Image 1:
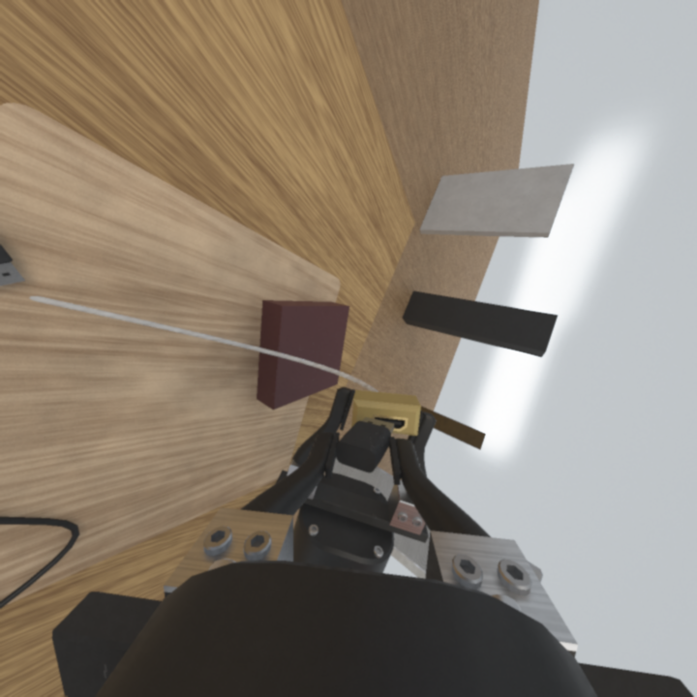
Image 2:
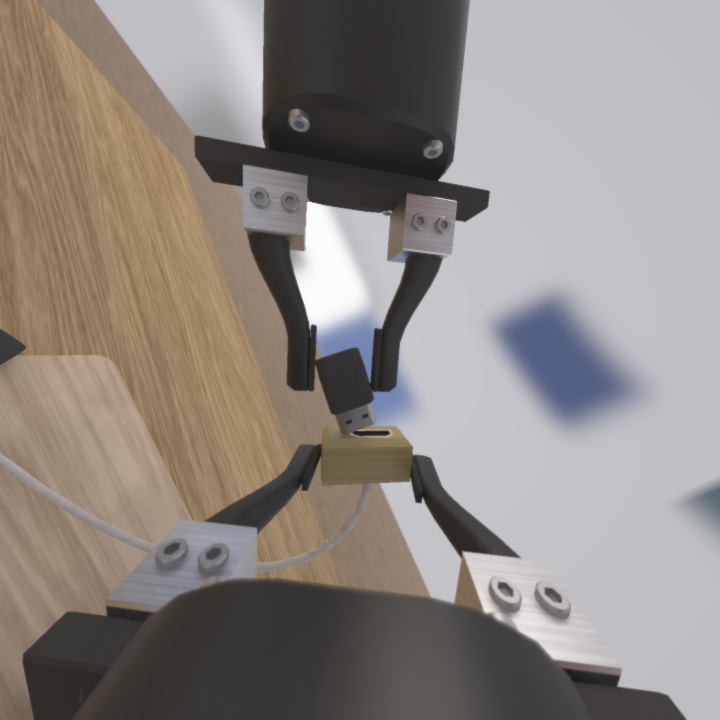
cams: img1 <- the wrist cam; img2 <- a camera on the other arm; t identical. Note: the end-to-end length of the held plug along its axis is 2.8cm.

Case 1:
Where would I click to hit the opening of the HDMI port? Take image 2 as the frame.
(371, 433)
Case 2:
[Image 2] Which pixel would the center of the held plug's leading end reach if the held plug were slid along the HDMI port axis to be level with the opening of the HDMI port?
(358, 433)
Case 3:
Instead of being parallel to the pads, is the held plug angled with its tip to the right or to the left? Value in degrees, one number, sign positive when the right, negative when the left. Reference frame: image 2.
+20.4
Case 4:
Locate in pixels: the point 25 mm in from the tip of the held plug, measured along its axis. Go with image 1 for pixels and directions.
(358, 452)
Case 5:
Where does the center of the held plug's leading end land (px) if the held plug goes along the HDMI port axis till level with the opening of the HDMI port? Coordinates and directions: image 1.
(379, 422)
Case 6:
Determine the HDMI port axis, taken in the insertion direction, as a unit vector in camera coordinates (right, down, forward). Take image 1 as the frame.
[0.10, -0.17, 0.98]
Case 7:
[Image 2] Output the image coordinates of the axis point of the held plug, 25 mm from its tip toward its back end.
(339, 363)
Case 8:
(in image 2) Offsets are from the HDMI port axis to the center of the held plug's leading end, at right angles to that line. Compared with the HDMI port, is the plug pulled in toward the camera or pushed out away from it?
Pulled in
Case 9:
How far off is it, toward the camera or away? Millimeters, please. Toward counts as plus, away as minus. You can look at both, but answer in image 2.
+1.0 mm
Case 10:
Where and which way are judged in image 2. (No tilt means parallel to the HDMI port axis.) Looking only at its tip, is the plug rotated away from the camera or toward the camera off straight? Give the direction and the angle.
Away from the camera, 5.0°
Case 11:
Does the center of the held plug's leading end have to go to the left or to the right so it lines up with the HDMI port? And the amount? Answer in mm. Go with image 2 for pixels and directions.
Right, 4.7 mm
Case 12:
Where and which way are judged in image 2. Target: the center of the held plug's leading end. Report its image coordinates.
(359, 427)
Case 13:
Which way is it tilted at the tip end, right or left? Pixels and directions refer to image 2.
right
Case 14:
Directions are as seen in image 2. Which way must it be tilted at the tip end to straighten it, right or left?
left
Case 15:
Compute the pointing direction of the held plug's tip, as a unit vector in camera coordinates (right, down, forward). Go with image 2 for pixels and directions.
[0.28, 0.94, 0.19]
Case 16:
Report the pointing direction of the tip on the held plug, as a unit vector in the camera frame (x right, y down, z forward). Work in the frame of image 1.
[0.43, -0.14, 0.89]
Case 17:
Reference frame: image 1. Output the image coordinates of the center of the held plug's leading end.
(379, 424)
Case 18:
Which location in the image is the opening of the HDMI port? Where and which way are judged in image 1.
(389, 423)
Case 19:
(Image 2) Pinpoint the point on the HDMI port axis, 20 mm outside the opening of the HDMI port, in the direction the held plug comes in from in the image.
(375, 380)
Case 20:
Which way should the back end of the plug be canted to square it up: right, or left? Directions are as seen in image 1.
It should be canted right.
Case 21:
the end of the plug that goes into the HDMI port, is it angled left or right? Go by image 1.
right
